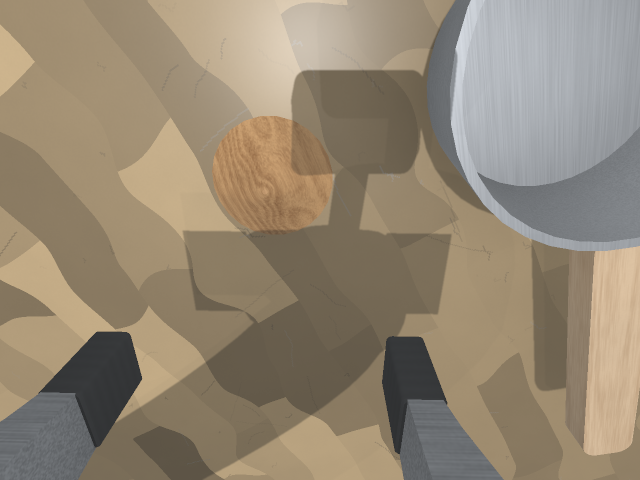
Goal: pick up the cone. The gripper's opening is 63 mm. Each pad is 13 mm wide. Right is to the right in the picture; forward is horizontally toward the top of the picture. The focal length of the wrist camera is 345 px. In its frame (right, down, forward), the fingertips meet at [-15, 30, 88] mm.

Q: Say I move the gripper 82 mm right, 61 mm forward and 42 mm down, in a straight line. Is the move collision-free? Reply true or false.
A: true

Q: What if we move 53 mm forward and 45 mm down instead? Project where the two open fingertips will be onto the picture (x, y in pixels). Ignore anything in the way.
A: [172, 121] and [375, 123]

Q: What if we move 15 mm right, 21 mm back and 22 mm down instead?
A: [228, 357] and [415, 361]

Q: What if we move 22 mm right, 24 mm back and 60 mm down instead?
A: [265, 302] and [408, 304]

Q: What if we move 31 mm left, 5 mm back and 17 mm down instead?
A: [68, 328] and [271, 331]

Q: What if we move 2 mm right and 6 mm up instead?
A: [135, 373] and [397, 378]

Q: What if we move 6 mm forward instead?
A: [132, 339] and [385, 343]
